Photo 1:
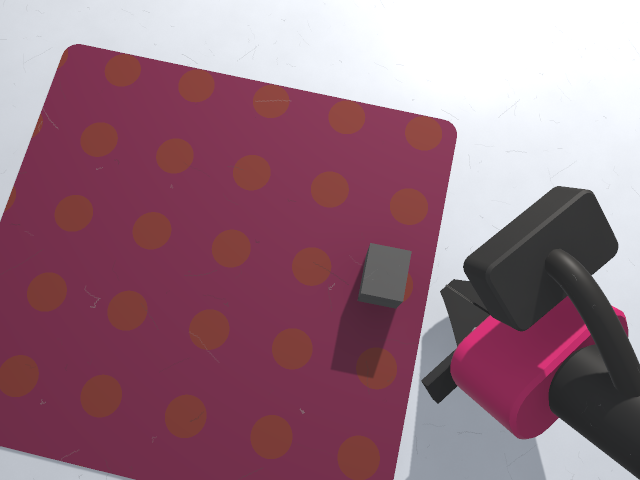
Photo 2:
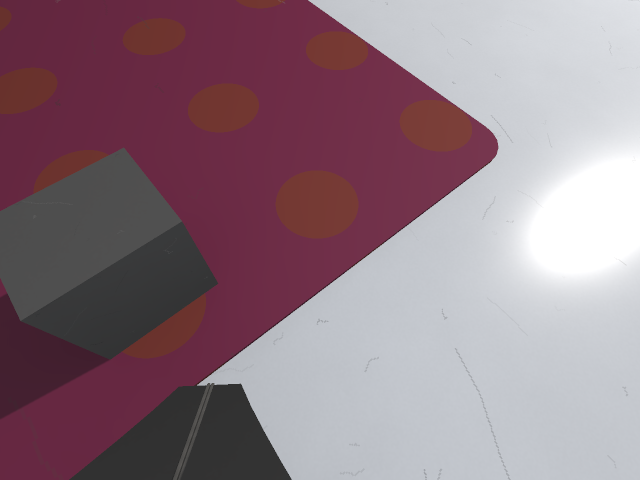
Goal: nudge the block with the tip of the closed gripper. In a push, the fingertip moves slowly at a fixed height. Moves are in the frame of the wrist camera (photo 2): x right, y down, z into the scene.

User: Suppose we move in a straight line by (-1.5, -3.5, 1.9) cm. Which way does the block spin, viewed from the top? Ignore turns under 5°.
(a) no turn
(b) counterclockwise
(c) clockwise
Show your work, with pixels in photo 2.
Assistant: The push goes from (214, 409) to (179, 243).
In photo 2, it goes mostly up.
The center of mass is at (116, 258). Projected to the push's height, it's at (121, 262).
The push's line passes right of the center of mass.
Pushing up, right of the center of mass, turns it counterclockwise.
Answer: b
